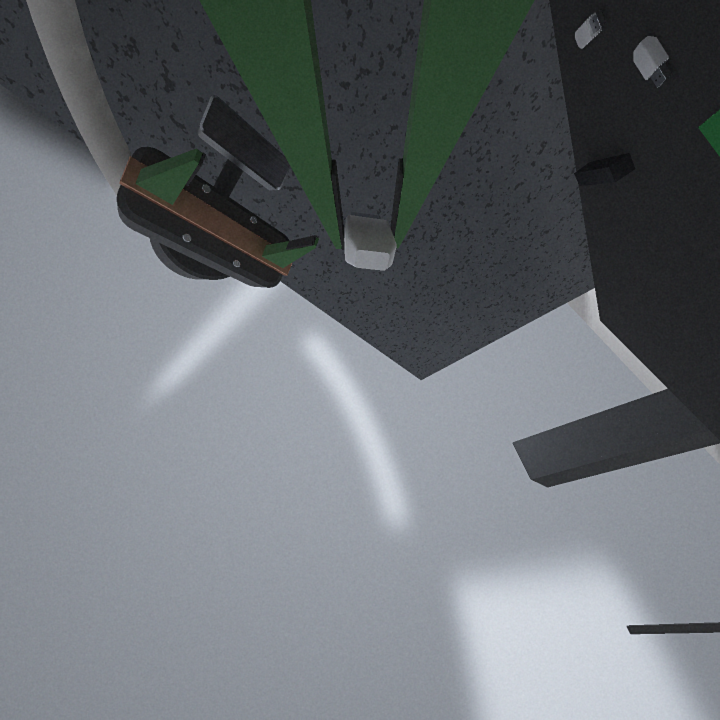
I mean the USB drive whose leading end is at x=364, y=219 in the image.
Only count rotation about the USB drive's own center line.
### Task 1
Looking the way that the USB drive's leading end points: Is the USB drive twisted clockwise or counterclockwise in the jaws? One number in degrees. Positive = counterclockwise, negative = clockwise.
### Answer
-9
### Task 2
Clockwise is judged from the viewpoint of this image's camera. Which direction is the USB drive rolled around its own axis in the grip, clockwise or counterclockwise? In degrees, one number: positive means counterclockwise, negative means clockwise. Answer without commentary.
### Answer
-9
